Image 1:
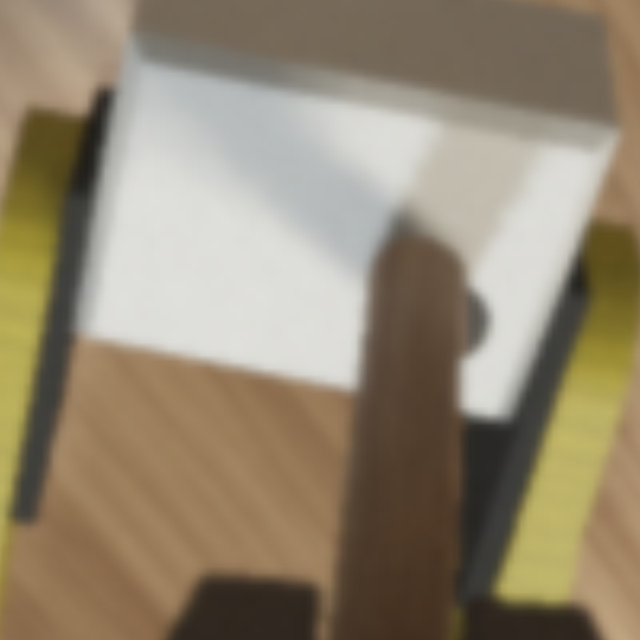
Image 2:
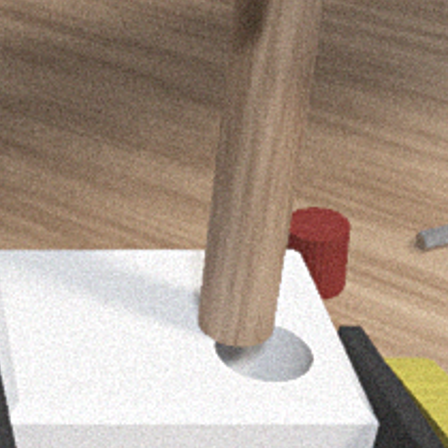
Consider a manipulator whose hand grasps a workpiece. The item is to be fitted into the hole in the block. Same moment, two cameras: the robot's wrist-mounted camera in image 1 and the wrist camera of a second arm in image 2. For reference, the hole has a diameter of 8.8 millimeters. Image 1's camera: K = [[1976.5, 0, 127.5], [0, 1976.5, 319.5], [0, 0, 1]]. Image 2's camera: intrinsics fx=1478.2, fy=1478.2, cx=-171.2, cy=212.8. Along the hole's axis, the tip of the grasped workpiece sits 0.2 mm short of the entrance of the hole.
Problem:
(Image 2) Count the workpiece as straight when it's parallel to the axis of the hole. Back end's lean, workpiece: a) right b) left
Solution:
b
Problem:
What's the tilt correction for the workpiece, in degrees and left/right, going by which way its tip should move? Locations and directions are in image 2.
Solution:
2° left
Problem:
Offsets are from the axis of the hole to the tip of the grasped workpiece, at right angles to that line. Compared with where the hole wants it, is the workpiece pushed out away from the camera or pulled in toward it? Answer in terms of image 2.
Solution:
Pushed out
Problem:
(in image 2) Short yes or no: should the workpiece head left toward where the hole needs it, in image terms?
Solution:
No
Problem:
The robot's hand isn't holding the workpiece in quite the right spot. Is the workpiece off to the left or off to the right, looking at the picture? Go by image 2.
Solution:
It's off to the left.
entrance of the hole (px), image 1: (428, 322)
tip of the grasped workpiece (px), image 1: (417, 277)
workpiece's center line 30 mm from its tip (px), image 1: (392, 593)
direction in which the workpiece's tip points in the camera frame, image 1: [0.16, -0.61, 0.77]
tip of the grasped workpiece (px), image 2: (235, 323)
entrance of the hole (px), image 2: (263, 351)
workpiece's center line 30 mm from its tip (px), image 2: (274, 31)
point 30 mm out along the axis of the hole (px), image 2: (323, 56)
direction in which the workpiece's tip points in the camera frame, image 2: [0.04, 0.84, 0.55]
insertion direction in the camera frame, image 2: [0.00, 0.84, 0.55]
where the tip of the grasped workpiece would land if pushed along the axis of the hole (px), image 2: (234, 325)
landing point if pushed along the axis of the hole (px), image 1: (417, 275)
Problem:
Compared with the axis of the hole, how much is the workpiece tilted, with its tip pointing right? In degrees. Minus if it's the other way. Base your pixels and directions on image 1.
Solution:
2
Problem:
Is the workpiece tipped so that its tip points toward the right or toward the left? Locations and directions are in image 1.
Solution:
Its tip points toward the right.
